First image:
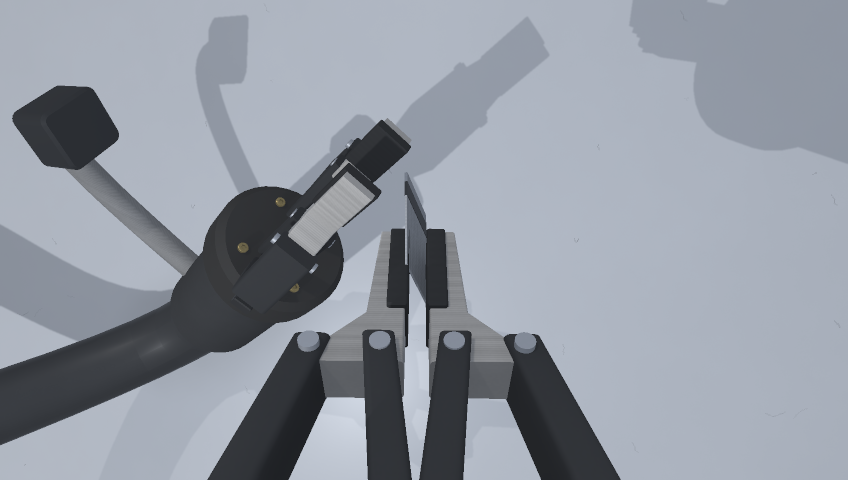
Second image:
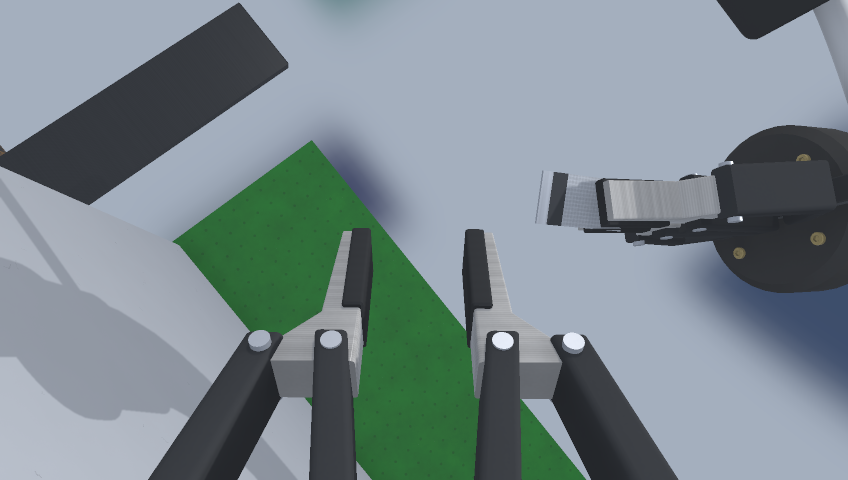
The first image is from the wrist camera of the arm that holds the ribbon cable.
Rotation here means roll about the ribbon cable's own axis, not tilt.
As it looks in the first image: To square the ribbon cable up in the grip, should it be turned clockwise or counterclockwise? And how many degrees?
Clockwise, 19°

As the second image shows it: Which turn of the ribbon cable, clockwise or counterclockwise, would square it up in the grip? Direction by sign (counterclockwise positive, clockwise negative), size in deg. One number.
19

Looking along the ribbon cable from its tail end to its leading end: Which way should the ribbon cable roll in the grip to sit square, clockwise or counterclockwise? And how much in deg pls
Clockwise, 19°
